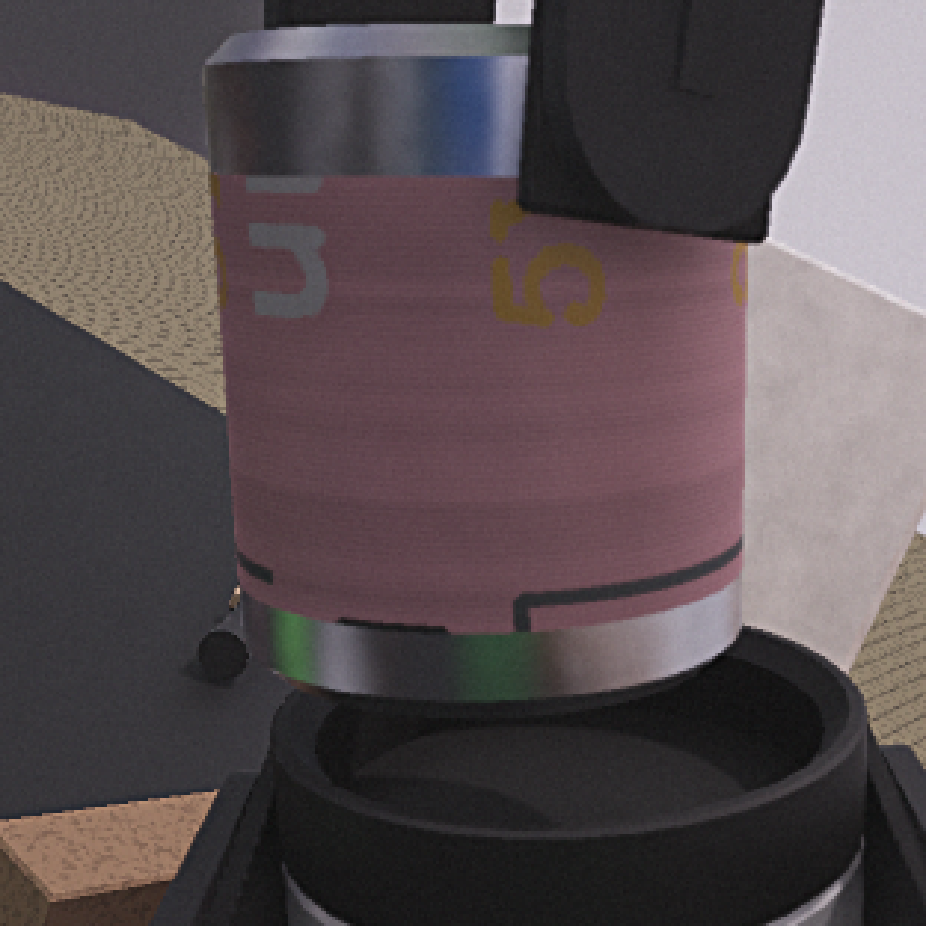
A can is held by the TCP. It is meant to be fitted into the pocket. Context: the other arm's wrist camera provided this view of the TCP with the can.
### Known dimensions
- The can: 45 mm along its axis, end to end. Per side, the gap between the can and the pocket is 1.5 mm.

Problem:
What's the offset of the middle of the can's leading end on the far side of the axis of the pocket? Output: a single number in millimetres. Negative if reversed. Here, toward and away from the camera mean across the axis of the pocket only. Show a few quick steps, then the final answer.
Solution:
Leading end at [495, 643], pocket at [569, 700]
Gap along the axis ≈ 6.4 mm
Pushed straight in, it lands at [499, 718]
Its miss has a component of 13.9 px toward the camera
Scale that way ≈ 4.58 px/mm
Offset = 13.9 / 4.58 = 3.0 mm
Final answer: -3.0
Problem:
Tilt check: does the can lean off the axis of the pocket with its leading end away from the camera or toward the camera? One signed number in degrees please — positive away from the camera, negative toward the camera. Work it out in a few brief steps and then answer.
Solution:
If it were straight, the can would be seen about 70° from end-on
It's seen about 73° from end-on
Its tail end leans 73 - 70 = 3° away from the camera, so its leading end points toward the camera
Final answer: -3
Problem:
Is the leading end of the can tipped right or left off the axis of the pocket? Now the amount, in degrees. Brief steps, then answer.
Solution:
Leading end at [495, 643]
30 mm back along its center line: [485, 258]
If it were straight, that would be at [475, 259]
The difference has a component of 8.9 px right
At about 13.56 px/mm, that's 8.9 / 13.56 = 0.7 mm
Its tail end leans asin(0.7 / 30) = 1° that way, so its leading end points left
Final answer: left, 1 degree
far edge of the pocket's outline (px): [561, 619]
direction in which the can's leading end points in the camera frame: [0.00, 0.96, 0.28]
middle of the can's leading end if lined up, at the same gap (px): [566, 627]
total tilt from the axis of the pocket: 2 degrees
